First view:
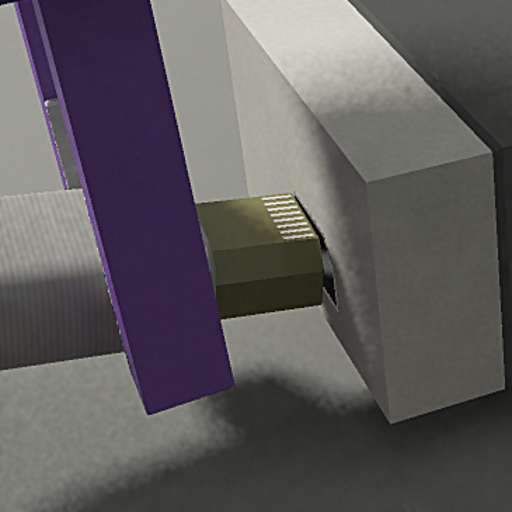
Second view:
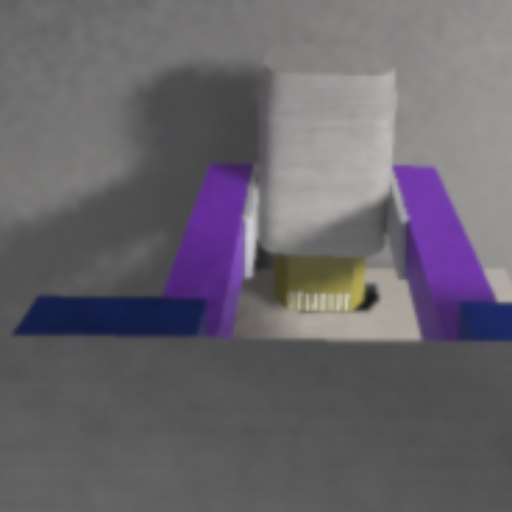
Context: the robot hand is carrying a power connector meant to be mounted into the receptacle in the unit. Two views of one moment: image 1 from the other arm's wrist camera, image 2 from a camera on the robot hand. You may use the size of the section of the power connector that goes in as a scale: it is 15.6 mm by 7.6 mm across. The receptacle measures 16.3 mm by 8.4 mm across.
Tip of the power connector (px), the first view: (304, 242)
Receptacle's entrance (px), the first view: (312, 245)
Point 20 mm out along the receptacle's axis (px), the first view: (146, 287)
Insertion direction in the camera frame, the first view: [0.89, -0.23, 0.39]
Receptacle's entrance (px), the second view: (333, 297)
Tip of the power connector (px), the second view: (318, 297)
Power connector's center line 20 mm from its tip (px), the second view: (322, 198)
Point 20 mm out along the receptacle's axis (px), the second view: (336, 193)
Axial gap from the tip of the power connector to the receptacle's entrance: 2 mm
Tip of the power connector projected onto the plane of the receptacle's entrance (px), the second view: (318, 305)
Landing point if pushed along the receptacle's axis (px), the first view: (317, 239)
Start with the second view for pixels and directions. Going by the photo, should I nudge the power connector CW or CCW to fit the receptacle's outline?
Nudge it 2° CCW.
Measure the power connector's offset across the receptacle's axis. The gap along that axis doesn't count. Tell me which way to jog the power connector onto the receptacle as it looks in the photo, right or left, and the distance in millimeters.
Right, 3 millimeters
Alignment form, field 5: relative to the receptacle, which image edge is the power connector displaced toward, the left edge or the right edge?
Left edge
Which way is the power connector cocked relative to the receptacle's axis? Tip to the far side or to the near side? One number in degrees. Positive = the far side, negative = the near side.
8
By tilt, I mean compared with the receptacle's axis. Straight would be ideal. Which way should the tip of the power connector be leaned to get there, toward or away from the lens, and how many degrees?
Toward the lens, 8°
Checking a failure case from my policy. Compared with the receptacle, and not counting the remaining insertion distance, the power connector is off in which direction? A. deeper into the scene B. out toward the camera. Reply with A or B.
B
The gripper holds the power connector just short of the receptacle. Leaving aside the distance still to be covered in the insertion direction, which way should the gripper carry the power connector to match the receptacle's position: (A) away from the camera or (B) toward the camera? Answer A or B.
A
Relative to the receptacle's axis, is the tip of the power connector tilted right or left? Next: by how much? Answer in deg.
1° left
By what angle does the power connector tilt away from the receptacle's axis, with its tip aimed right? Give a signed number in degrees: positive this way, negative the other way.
-1
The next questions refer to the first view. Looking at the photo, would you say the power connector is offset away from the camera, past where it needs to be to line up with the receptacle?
No
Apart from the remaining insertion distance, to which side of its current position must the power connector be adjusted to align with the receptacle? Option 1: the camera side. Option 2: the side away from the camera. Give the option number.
2
